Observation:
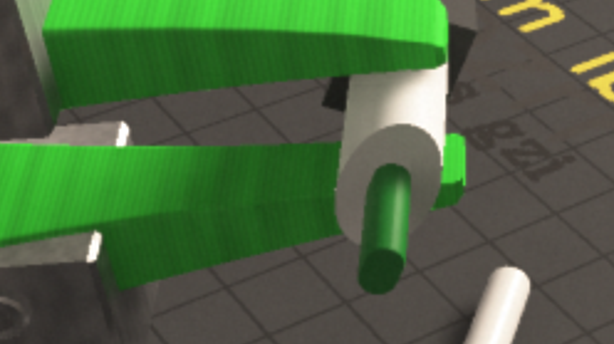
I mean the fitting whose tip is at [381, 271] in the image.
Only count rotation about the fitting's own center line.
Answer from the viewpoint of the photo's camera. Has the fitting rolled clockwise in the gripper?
Yes
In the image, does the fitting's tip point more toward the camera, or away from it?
Toward
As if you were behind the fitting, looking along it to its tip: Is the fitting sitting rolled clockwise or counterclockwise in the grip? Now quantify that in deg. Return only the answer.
Counterclockwise, 25.3°
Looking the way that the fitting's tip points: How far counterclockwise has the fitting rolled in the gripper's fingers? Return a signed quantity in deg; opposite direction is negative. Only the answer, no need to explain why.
25.3
